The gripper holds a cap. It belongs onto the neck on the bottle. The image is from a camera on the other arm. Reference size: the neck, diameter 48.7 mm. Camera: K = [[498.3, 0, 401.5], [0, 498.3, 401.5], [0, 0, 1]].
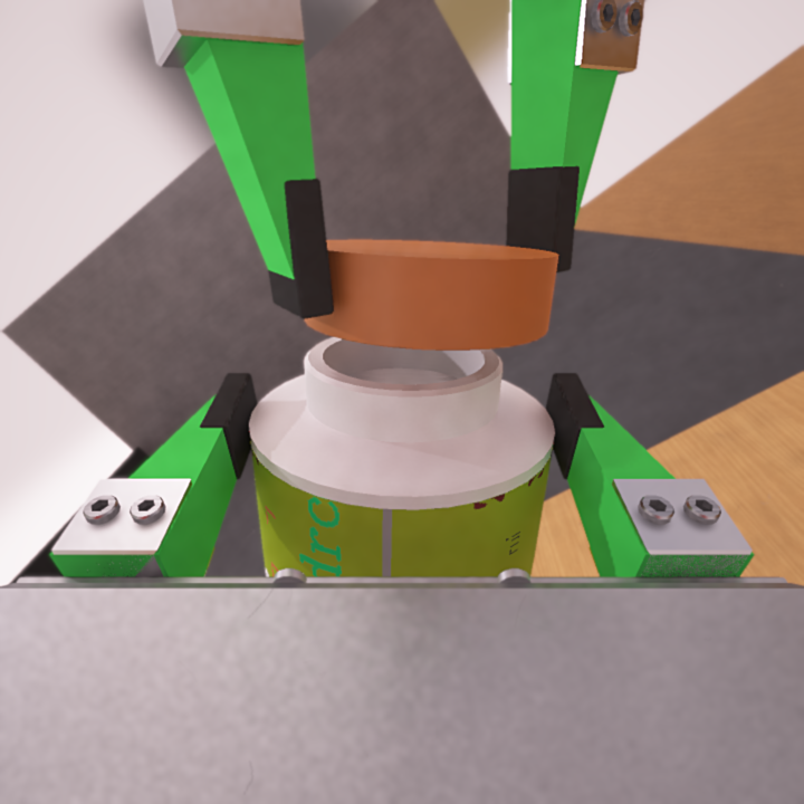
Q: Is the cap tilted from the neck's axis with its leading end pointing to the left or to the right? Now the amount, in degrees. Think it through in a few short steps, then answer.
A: Leading end at (425, 320)
10 mm back along its center line: (427, 274)
If it were straight, that would be at (426, 275)
The difference has a component of 0.5 px to the right
At about 4.58 px/mm, that's 0.5 / 4.58 = 0.1 mm
Its tail end leans asin(0.1 / 10) = 1° that way, so its leading end points to the left
Answer: left, 1°
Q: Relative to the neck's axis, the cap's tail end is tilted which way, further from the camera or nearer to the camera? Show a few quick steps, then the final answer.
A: If it were straight, the cap would be seen about 75° from end-on
It's seen about 79° from end-on
Its tail end leans 79 - 75 = 4° further from the camera, so its leading end points nearer to the camera
Answer: further
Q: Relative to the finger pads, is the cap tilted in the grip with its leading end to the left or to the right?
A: left
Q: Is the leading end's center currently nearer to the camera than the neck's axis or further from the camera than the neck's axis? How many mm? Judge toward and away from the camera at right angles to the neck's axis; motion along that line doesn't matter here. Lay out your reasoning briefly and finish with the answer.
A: Leading end at (425, 320), neck at (403, 354)
Gap along the axis ≈ 10.7 mm
Pushed straight on, it lands at (423, 364)
Its miss has a component of 9.8 px nearer to the camera
Scale that way ≈ 1.36 px/mm
Offset = 9.8 / 1.36 = 7.2 mm
Answer: nearer, 7.2 mm
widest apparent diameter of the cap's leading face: 242 px
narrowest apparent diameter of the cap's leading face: 49 px
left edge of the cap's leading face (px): (306, 315)
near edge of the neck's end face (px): (400, 390)
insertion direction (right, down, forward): [-0.02, 0.91, 0.41]
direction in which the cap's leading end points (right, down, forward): [-0.04, 0.93, 0.35]
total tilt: 3°
